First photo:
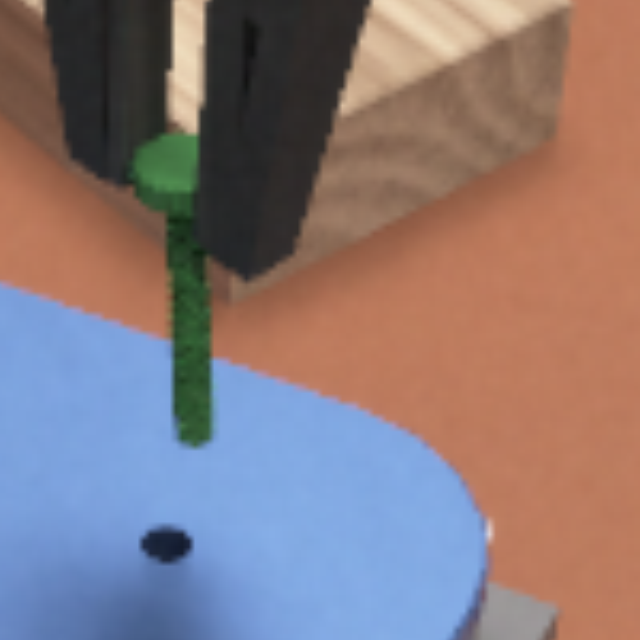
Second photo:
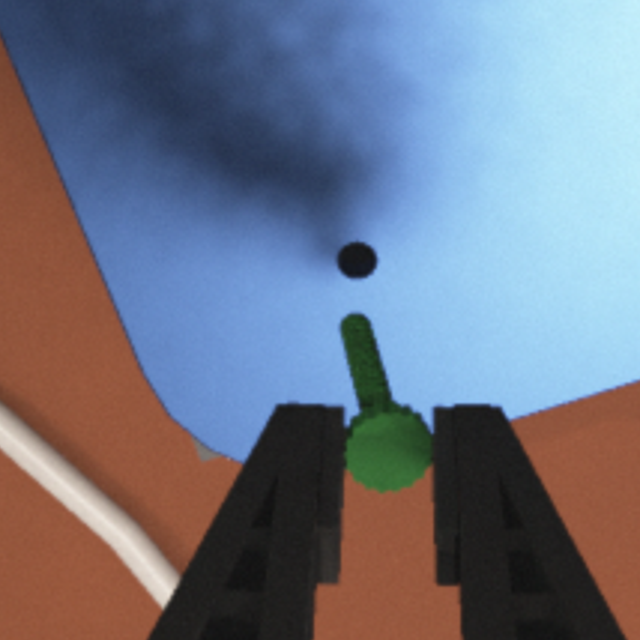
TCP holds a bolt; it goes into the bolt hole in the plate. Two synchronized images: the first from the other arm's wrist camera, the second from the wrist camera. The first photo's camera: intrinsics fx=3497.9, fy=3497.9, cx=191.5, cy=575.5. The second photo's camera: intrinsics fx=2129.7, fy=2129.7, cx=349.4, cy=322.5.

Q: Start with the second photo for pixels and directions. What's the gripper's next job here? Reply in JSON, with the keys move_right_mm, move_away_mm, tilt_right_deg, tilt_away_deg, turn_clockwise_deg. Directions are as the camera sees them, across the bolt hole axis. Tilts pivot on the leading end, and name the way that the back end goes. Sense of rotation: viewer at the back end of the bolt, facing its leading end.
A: {"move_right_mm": 0.4, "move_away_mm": -2.3, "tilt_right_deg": -6, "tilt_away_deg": -1, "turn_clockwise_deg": 0}
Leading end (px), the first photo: (194, 435)
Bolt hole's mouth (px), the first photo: (166, 544)
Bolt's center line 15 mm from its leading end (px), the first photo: (188, 269)
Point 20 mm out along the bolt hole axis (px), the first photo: (171, 345)
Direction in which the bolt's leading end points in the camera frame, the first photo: [0.03, 0.75, 0.66]
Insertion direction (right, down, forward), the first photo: [-0.02, 0.70, 0.72]
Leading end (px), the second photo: (355, 326)
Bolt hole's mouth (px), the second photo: (357, 260)
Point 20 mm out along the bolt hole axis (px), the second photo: (360, 348)
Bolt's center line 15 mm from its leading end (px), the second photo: (375, 401)
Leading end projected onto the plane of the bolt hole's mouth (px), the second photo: (353, 284)
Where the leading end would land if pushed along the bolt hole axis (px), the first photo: (191, 531)
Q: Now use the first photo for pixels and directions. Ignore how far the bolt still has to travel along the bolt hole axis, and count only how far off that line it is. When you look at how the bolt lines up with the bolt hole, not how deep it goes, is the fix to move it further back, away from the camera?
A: No
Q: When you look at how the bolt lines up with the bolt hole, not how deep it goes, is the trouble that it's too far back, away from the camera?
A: Yes
